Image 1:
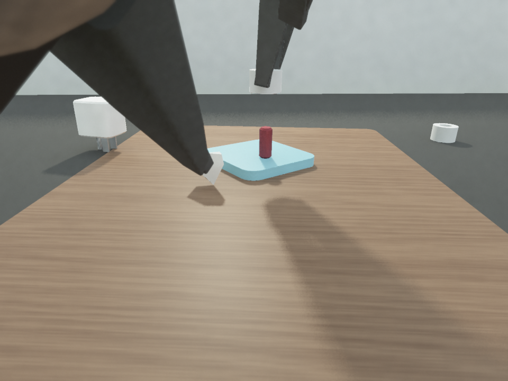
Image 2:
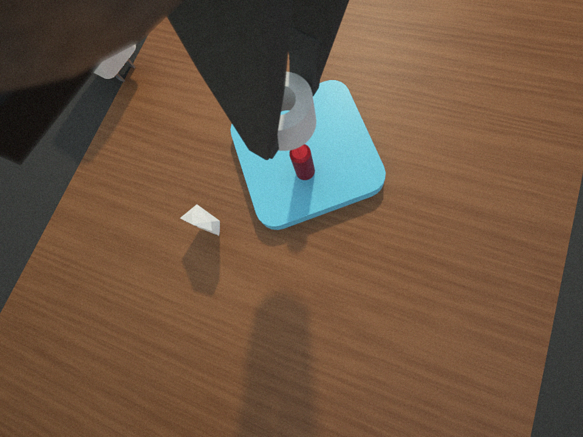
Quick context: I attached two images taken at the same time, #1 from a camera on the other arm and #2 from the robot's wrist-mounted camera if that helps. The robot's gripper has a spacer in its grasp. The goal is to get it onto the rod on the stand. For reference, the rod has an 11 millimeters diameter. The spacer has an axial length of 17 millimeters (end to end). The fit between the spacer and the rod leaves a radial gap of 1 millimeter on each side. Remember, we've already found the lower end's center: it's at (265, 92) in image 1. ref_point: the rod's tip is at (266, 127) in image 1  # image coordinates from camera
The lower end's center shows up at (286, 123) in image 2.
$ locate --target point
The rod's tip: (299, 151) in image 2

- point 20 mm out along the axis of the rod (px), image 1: (266, 102)

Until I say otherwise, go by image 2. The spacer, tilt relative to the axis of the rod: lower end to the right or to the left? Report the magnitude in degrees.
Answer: 0.0 degrees
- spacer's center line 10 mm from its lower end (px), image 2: (282, 110)
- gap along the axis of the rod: 29 mm
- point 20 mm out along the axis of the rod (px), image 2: (293, 131)

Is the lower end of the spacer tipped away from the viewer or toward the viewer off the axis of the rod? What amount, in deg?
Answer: 0.0 degrees
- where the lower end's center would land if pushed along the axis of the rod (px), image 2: (296, 153)
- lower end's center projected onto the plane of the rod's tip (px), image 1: (264, 127)
